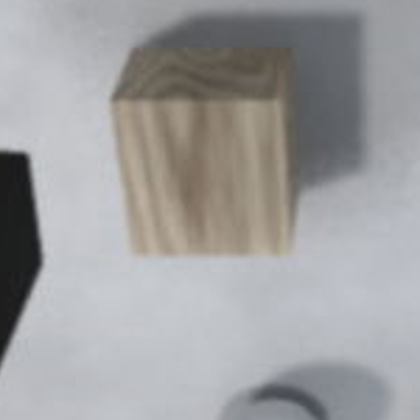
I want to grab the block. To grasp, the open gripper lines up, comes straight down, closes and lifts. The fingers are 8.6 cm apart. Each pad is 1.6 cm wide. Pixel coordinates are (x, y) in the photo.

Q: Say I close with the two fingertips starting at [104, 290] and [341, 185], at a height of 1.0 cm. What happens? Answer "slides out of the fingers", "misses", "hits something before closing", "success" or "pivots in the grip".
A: slides out of the fingers
